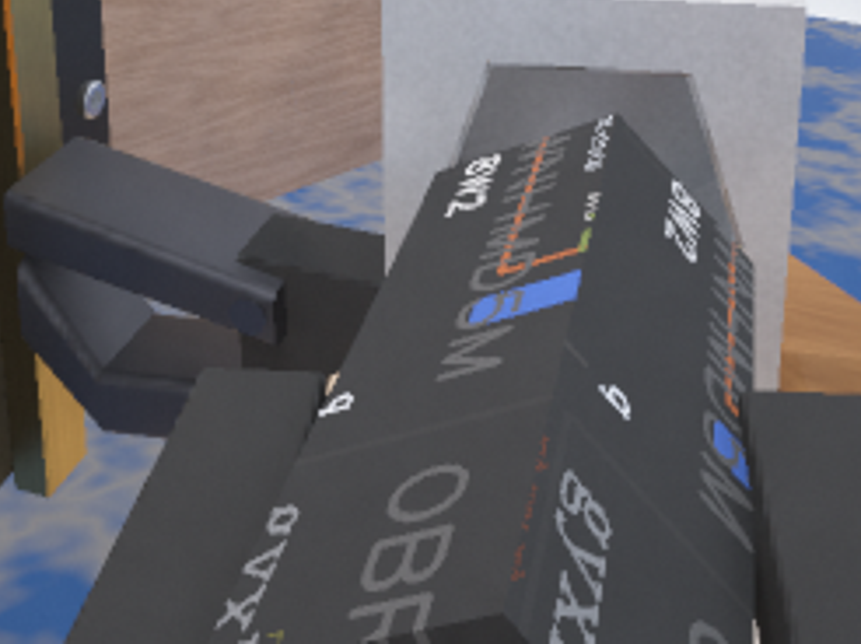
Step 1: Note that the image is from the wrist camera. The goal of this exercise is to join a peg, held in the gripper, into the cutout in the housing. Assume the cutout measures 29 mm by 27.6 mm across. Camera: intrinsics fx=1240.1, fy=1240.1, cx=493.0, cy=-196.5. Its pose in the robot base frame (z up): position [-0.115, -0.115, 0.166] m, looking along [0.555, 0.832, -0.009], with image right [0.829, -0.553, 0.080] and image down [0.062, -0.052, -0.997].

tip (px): (581,262)
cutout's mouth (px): (584,194)
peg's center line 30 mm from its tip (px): (519,527)
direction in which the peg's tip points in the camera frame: [0.20, -0.23, 0.95]
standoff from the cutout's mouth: 7.8 mm
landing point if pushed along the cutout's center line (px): (583,214)
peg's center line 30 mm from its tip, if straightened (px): (567,536)
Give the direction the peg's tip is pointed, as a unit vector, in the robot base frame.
[0.68, 0.69, 0.23]
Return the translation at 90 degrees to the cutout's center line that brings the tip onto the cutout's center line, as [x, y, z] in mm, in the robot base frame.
[-0.4, -0.4, 2.1]
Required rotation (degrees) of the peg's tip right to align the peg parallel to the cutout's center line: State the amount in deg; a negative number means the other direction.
-6
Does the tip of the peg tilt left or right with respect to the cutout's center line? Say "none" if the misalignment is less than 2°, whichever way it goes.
right
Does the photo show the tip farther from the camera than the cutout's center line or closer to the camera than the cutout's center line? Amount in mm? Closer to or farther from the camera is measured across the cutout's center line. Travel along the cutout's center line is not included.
farther, 2.1 mm
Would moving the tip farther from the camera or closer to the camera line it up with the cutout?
closer
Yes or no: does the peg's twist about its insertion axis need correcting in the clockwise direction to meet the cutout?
Yes
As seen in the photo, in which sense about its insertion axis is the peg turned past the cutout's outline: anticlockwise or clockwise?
anticlockwise
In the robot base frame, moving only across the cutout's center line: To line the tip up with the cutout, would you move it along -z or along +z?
+z
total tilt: 6°
